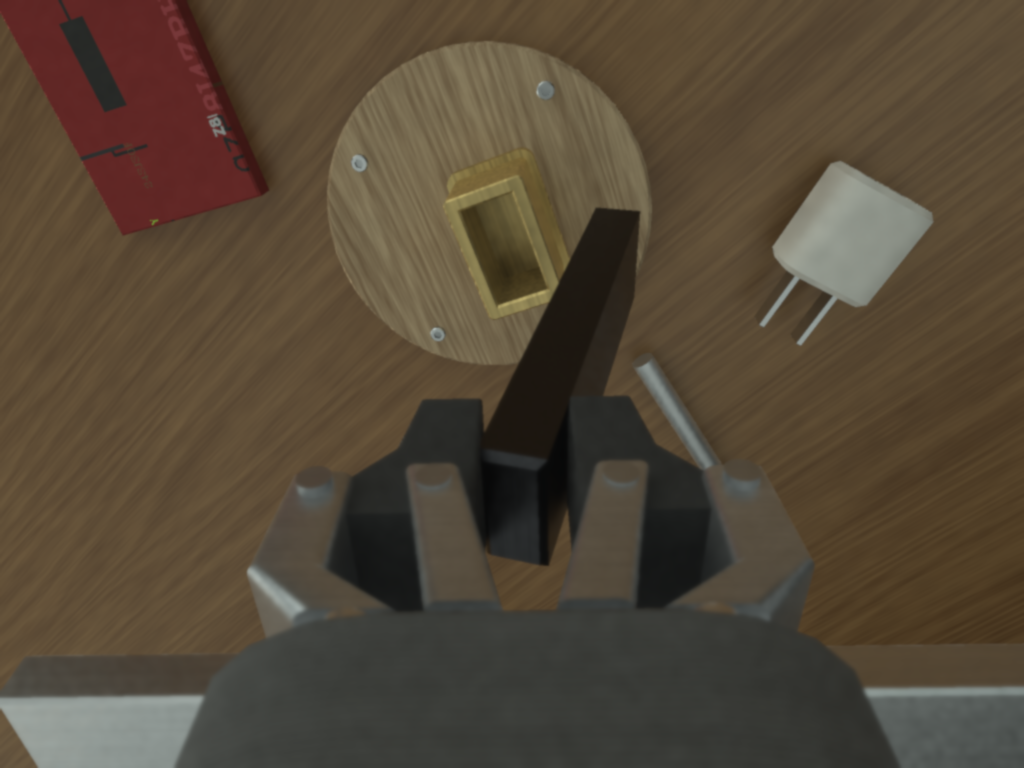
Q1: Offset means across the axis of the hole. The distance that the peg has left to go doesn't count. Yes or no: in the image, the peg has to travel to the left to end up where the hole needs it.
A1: Yes
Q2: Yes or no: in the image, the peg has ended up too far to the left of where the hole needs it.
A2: No
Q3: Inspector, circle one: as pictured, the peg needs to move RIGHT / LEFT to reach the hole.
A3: Left
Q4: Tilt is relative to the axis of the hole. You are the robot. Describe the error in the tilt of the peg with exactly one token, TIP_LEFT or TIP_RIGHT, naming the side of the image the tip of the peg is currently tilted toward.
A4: TIP_RIGHT
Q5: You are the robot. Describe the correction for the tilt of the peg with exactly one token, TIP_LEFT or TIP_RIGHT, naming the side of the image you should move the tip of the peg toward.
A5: TIP_LEFT
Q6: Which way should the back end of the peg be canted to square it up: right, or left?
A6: It should be canted right.
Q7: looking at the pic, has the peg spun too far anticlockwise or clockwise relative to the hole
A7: clockwise
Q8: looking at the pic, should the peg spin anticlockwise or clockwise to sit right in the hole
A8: anticlockwise
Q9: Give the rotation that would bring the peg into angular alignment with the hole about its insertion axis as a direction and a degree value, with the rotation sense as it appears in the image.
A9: anticlockwise 19.6 deg
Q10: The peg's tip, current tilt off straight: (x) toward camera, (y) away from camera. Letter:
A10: x
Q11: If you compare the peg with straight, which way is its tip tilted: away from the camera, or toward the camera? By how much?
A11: Toward the camera, 8.5 degrees
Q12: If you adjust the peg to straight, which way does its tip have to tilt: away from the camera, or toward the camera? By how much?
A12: Away from the camera, 8.5 degrees
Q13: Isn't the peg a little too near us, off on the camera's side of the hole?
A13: Yes
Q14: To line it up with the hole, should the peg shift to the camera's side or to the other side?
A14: the other side
